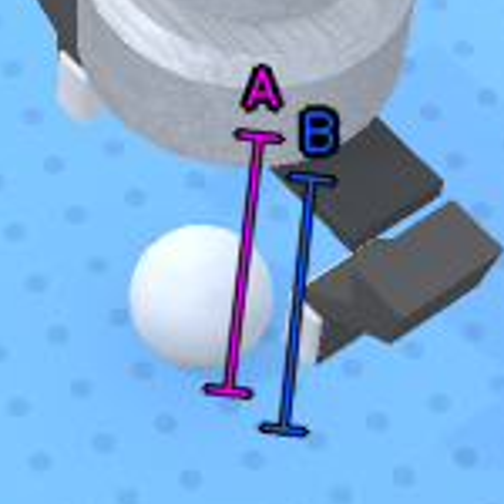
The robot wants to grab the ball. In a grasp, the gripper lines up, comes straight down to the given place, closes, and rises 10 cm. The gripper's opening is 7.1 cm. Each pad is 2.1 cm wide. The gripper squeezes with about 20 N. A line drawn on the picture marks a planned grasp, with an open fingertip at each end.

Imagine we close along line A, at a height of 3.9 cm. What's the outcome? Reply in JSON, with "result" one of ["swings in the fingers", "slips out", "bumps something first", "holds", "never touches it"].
{"result": "never touches it"}
